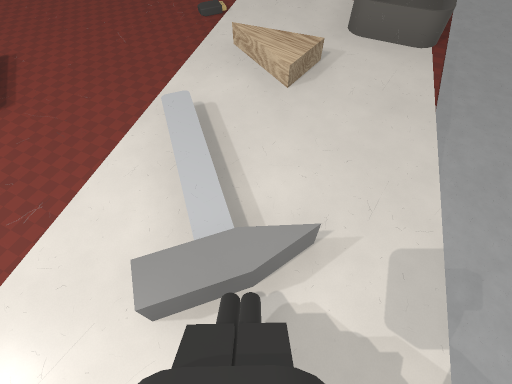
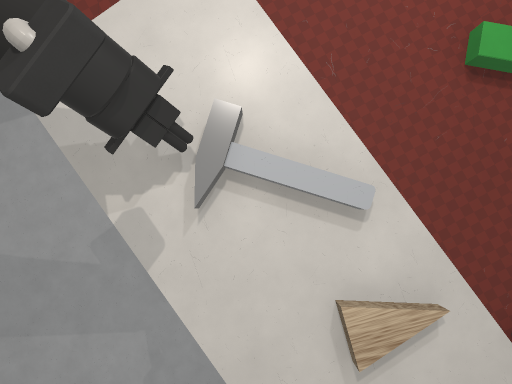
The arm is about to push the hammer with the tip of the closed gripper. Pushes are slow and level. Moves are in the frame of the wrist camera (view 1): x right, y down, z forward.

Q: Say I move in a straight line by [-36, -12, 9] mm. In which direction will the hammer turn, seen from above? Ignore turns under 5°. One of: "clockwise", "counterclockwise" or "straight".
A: clockwise
